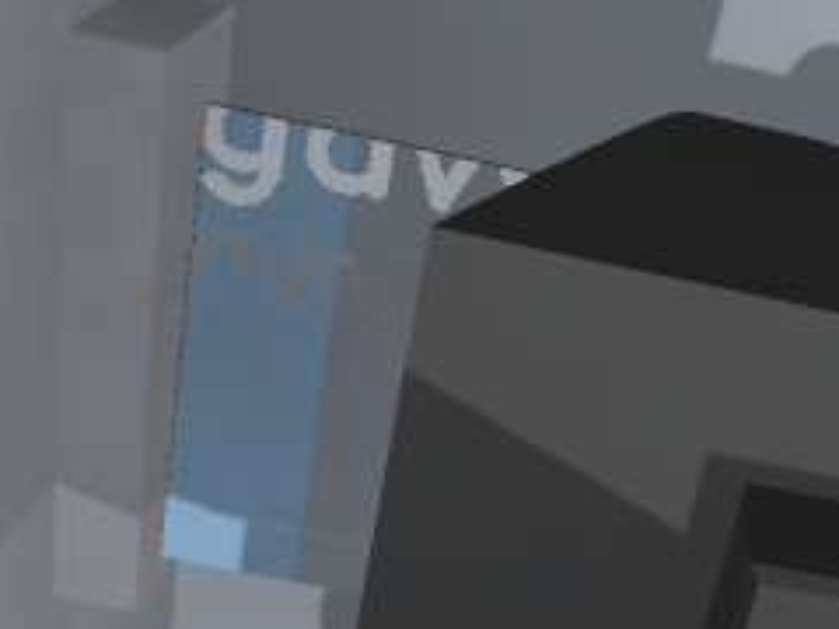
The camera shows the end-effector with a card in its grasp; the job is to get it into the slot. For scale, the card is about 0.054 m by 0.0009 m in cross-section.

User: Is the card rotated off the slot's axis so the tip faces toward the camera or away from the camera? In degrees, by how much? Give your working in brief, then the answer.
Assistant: If it were straight, the card would be seen about 73° from end-on
It's seen about 72° from end-on
Its tail end leans 73 - 72 = 1° toward the camera, so its tip points away from the camera
=> Away, 1 degree
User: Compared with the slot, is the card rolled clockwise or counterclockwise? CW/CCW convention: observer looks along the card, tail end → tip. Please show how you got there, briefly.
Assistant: Across its tip, its midline runs from (162, 542) to (206, 115)
Matched to the slot, that would run from (172, 528) to (195, 124)
So it's rolled about 5° clockwise
=> Clockwise
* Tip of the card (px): (182, 341)
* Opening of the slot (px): (182, 323)
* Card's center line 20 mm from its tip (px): (372, 380)
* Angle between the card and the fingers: 88 degrees
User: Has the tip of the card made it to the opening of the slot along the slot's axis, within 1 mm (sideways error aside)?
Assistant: Yes
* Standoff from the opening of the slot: 0.4 mm
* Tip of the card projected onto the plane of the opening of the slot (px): (179, 341)
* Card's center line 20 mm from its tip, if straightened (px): (373, 380)
